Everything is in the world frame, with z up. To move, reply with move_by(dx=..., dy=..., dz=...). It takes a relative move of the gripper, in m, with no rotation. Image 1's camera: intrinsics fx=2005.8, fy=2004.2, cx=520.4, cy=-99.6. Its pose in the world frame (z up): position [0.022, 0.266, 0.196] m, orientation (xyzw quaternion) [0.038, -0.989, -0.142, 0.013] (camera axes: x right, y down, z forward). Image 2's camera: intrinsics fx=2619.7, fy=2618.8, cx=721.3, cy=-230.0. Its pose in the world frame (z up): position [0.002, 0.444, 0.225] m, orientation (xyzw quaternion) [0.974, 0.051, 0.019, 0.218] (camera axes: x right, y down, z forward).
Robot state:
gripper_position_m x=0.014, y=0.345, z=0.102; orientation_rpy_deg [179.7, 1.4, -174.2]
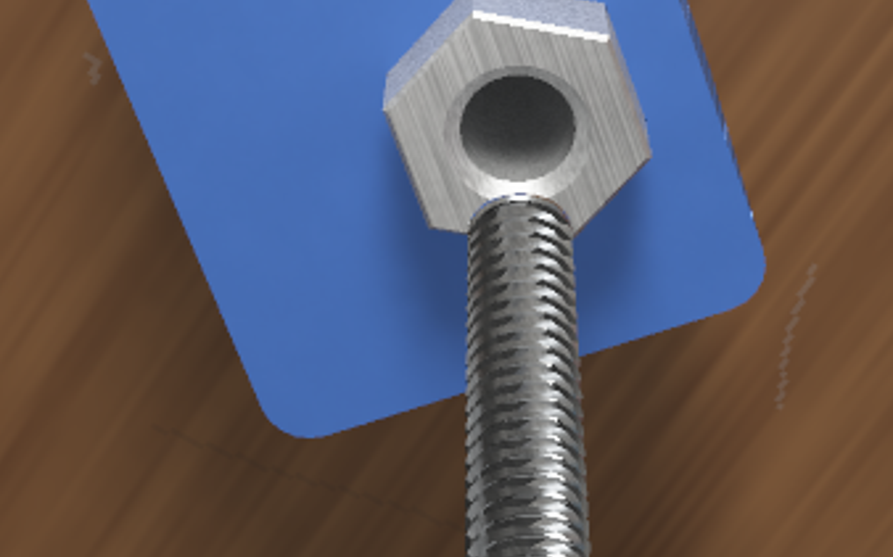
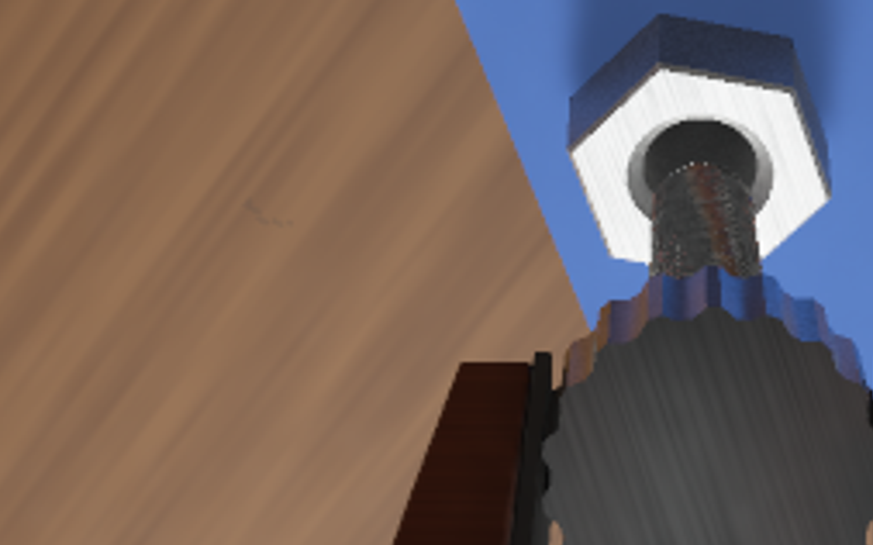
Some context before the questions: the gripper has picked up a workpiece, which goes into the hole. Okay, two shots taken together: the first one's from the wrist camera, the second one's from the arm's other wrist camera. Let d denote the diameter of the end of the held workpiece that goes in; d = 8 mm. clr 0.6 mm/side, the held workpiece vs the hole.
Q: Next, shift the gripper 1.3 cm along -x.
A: move_by(dx=-0.013, dy=0.000, dz=0.000)
